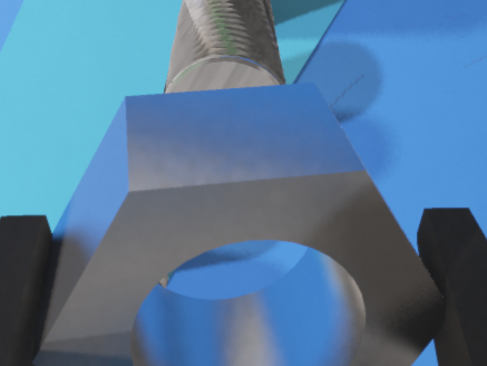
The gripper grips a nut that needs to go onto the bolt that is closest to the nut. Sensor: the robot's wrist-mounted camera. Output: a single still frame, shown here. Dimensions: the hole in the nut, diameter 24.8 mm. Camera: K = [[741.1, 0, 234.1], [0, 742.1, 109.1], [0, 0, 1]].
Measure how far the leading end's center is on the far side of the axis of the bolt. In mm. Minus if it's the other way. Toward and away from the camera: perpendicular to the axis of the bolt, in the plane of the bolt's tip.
-2.7
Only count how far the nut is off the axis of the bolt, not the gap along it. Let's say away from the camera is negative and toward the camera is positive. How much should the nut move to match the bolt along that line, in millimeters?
-2.7 mm
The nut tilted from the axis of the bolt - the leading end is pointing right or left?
Left
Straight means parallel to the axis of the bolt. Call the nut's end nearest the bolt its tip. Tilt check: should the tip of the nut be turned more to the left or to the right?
right
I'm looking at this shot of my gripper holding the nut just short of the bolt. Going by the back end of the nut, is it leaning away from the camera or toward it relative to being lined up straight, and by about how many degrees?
Away from the camera, 3°
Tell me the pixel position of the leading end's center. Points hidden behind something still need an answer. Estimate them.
[224, 223]
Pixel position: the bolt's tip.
[225, 119]
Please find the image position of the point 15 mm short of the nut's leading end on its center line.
[242, 302]
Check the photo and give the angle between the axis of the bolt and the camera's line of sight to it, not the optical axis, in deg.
24
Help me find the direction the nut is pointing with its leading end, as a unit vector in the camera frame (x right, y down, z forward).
[-0.15, -0.44, 0.88]
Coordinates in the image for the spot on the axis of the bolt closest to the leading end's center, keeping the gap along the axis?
[224, 241]
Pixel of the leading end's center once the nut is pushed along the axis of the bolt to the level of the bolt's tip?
[225, 105]
